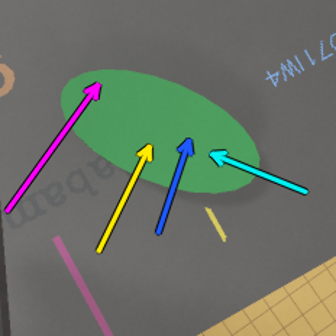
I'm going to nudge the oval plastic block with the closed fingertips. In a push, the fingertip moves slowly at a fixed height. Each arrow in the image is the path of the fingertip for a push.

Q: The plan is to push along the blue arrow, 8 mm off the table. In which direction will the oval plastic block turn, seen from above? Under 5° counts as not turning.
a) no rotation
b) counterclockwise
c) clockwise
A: b
